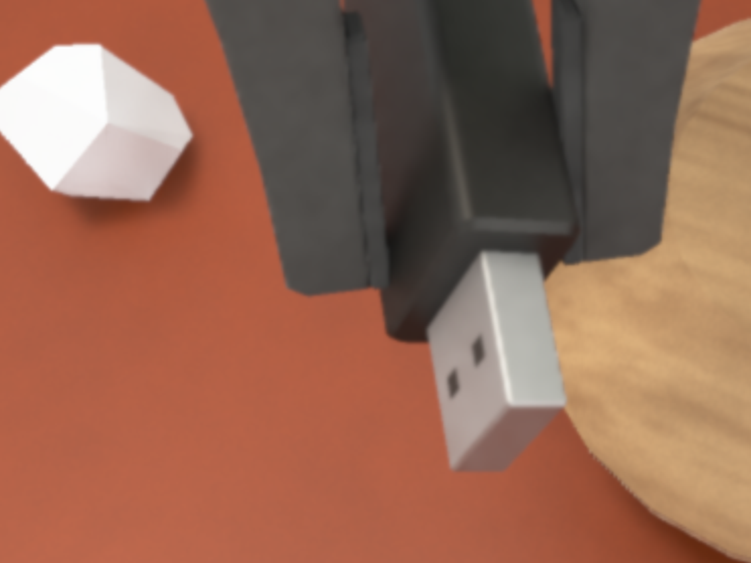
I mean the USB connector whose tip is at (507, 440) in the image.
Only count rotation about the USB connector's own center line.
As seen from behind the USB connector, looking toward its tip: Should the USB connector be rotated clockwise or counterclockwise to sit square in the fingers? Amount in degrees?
19 deg clockwise
